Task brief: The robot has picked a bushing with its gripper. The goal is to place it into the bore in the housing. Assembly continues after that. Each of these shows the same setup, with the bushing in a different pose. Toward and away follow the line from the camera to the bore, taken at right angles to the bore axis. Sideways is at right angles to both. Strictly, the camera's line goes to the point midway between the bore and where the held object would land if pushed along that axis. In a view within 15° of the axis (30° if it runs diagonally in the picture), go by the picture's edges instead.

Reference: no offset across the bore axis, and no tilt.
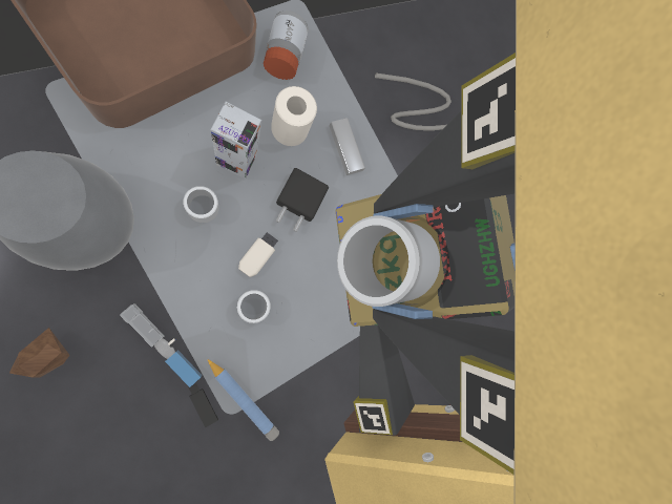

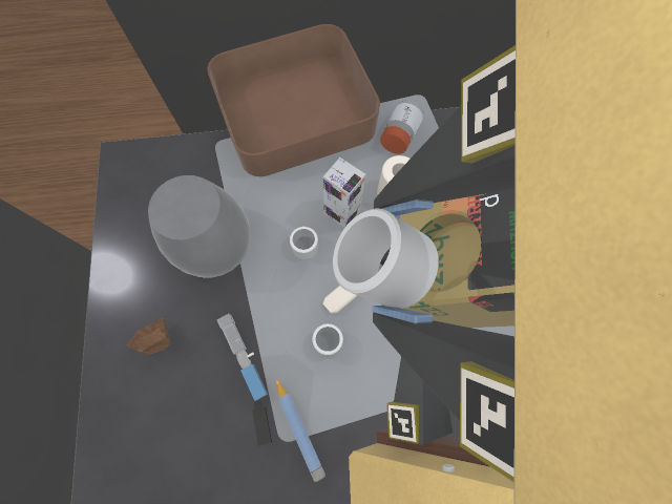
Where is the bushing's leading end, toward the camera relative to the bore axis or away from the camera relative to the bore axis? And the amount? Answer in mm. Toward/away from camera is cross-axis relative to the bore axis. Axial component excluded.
7.6 mm toward
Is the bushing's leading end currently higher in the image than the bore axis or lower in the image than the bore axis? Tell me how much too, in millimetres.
13.6 mm lower
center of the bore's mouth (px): (440, 250)

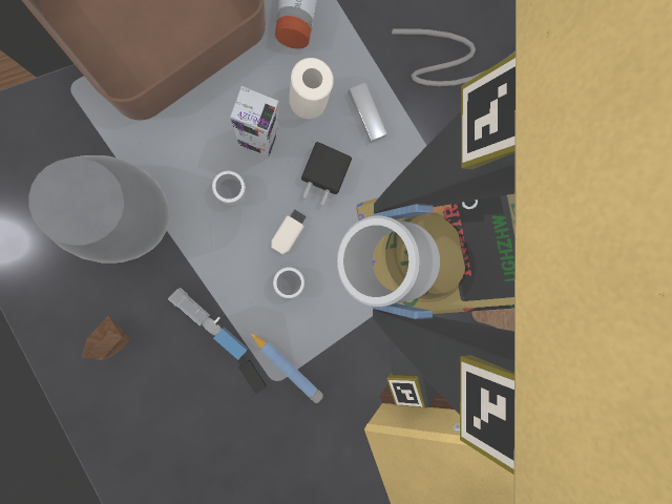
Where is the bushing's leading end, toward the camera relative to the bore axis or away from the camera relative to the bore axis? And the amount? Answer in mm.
3.7 mm away
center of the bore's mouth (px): (421, 257)

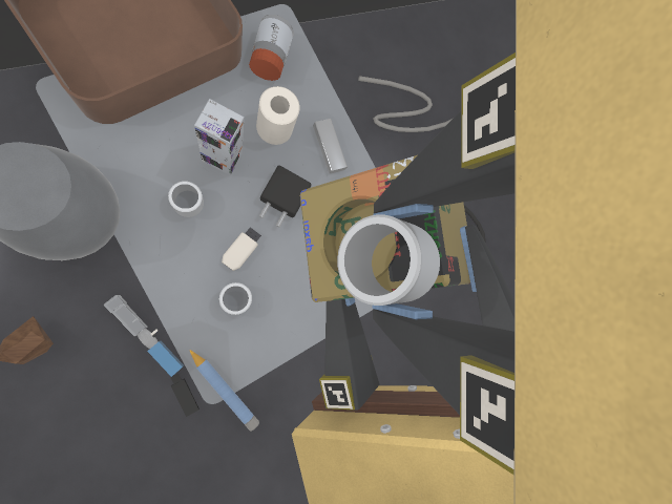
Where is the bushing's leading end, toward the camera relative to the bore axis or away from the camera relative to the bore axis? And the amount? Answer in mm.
20.3 mm toward
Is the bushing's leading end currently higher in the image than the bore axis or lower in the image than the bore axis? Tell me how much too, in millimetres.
6.9 mm lower
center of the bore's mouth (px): (356, 239)
